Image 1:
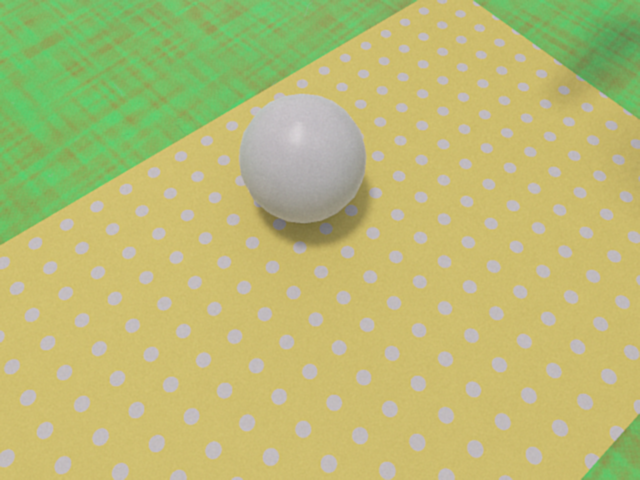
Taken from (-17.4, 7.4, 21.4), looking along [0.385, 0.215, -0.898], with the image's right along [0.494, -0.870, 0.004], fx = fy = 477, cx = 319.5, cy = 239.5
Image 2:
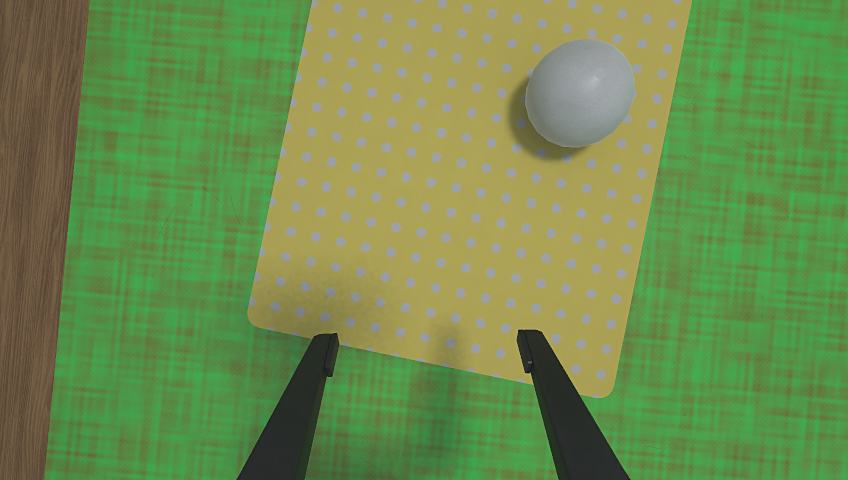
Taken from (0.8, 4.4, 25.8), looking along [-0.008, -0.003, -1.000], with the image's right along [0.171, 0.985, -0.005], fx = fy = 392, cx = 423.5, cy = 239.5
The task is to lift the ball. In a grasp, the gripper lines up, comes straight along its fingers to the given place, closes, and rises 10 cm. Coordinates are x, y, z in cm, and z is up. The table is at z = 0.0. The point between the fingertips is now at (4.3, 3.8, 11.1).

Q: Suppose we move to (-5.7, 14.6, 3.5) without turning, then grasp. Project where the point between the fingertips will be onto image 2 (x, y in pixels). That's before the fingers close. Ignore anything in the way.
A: (583, 99)

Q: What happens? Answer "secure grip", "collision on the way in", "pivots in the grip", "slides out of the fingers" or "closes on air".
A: secure grip

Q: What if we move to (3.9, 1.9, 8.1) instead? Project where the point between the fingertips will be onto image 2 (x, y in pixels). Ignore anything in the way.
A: (383, 321)

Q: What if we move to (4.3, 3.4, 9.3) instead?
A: (418, 327)

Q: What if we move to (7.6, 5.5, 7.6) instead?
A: (475, 383)

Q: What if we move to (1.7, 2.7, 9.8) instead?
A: (389, 270)

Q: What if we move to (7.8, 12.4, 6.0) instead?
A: (606, 352)

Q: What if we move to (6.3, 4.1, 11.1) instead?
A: (443, 387)

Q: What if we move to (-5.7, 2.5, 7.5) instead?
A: (362, 114)

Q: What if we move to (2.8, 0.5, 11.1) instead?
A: (332, 313)
